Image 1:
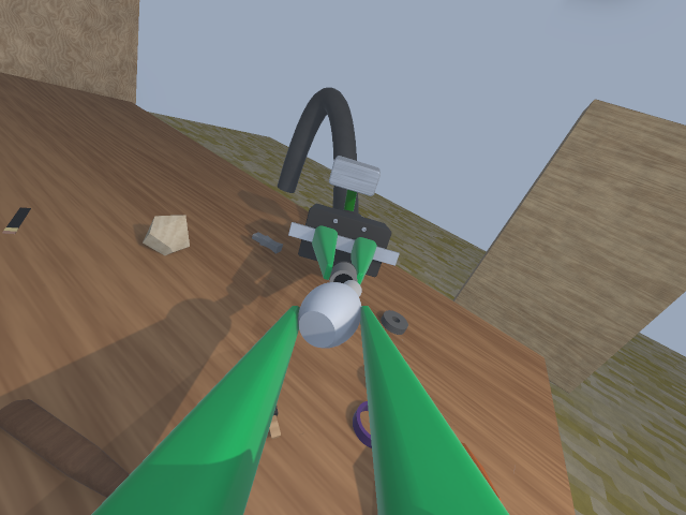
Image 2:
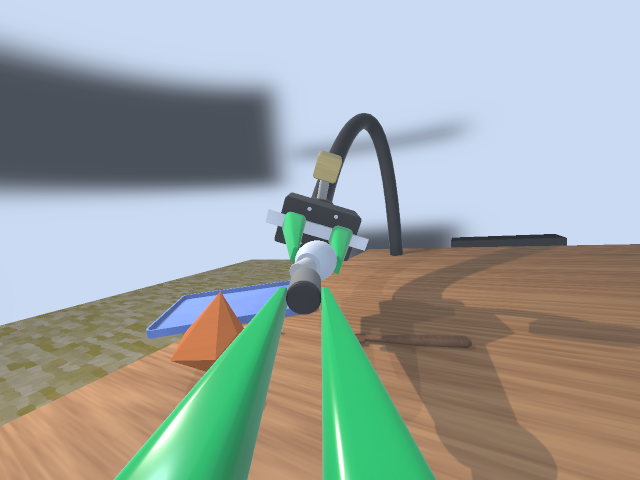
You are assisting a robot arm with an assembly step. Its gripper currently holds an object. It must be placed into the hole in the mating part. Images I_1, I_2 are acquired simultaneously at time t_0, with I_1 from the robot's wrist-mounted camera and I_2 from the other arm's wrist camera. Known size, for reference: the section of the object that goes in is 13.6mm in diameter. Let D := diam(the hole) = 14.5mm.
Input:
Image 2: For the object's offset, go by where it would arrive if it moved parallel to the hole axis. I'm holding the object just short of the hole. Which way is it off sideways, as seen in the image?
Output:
Left.
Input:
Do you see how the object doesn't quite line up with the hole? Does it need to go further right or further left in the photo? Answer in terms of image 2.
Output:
It needs to go further right.
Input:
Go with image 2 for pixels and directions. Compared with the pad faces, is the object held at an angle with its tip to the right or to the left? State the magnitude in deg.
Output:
left, 20°
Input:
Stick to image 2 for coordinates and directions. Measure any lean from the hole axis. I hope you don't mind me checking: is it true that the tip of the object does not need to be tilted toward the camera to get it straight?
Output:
Yes
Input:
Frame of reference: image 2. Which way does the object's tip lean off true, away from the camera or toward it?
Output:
Toward
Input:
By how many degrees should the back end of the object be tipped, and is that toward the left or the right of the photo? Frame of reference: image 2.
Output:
20°, toward the left.
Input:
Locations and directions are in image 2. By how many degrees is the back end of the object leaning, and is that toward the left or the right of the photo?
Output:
20°, toward the right.
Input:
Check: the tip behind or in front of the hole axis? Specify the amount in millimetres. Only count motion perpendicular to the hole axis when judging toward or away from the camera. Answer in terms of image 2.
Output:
in front, 0.9 mm
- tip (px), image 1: [352, 289]
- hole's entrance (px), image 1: [343, 283]
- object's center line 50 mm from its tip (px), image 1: [320, 324]
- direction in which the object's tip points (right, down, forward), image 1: [0.35, -0.26, 0.90]
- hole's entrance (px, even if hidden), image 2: [305, 281]
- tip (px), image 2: [298, 272]
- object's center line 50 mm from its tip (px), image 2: [321, 257]
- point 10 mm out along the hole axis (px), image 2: [306, 275]
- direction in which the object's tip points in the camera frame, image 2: [-0.33, 0.15, -0.93]
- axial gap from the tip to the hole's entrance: 10.7 mm
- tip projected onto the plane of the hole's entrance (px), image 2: [296, 279]
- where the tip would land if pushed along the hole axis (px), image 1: [352, 283]
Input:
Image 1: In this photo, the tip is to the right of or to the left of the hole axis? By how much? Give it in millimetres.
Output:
right, 6.1 mm
